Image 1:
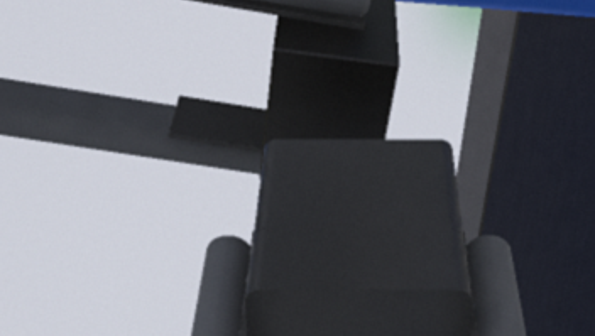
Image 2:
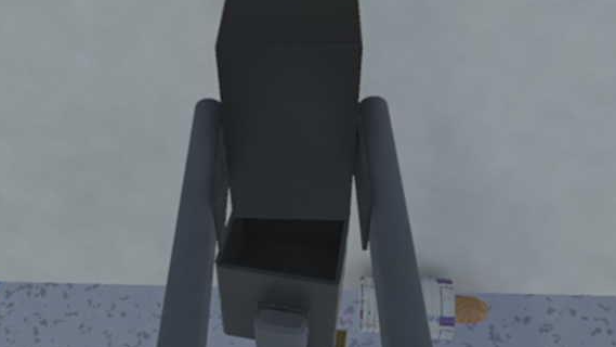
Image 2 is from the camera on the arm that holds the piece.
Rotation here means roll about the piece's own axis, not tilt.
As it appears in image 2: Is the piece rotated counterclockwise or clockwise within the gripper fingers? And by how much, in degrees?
Clockwise, 2°
